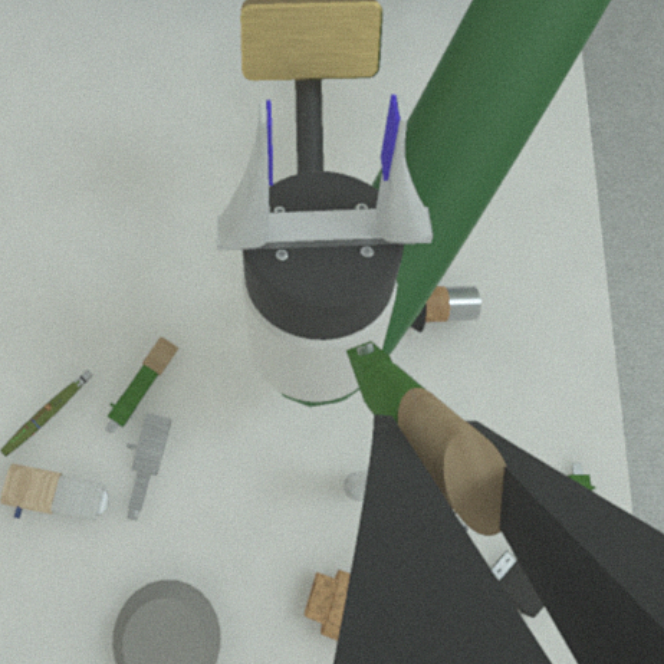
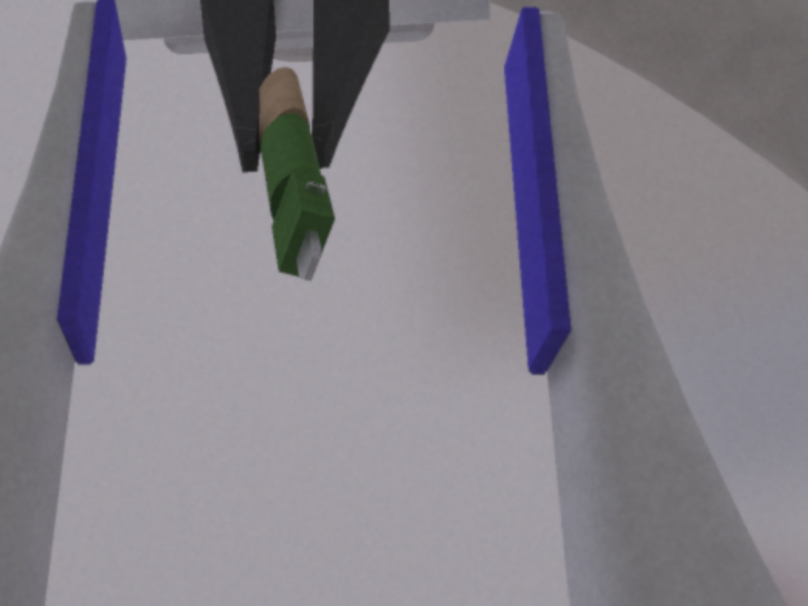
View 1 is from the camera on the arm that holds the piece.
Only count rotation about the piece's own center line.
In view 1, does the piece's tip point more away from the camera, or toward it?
away
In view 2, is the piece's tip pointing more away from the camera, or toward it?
toward
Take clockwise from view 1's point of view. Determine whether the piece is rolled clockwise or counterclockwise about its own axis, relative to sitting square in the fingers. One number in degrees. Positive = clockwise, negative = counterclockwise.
-23
